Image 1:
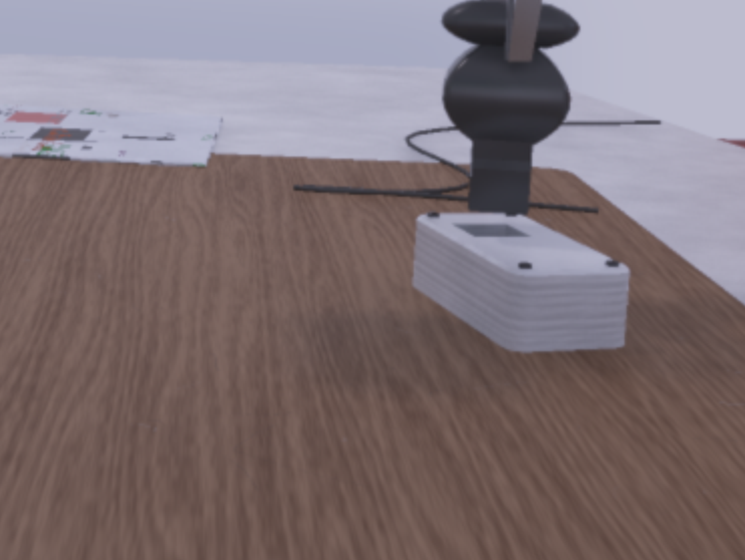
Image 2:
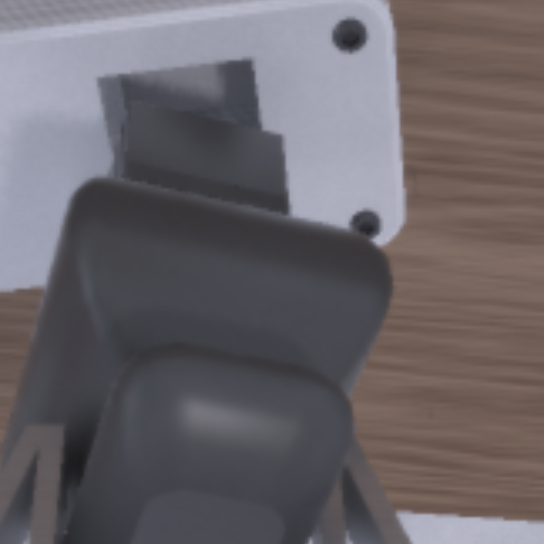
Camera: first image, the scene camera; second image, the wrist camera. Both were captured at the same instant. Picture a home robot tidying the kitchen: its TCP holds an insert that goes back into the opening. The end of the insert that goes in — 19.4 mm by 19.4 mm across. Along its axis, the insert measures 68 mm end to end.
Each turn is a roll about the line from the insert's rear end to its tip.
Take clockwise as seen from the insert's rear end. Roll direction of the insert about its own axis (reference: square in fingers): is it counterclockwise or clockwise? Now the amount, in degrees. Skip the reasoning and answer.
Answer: Clockwise, 15.0 degrees
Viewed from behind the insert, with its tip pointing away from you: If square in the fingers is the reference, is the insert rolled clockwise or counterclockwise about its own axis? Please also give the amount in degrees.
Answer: Clockwise, 15.0 degrees
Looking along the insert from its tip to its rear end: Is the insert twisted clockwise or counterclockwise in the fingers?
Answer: Counterclockwise
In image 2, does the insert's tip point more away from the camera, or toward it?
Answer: Away
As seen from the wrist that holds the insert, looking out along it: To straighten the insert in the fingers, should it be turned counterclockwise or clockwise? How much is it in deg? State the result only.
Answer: Counterclockwise, 15.0 degrees
